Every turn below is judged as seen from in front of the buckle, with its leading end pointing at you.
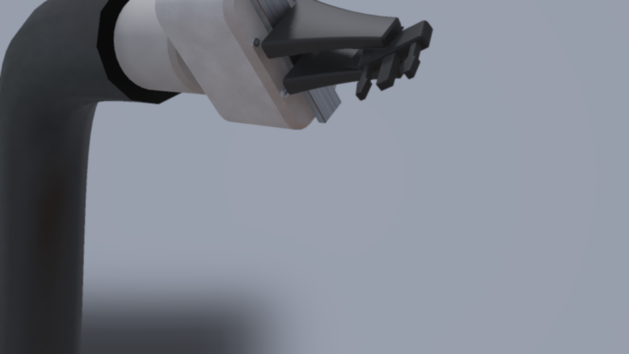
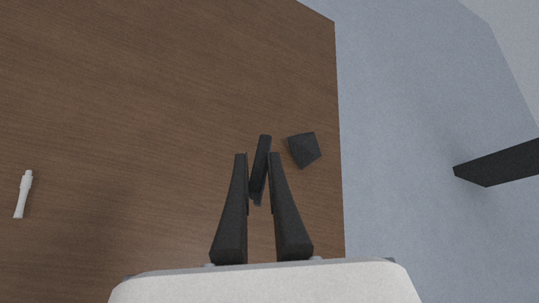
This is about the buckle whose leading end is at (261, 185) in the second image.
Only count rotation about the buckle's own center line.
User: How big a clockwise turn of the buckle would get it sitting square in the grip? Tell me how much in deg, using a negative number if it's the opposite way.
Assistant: 13
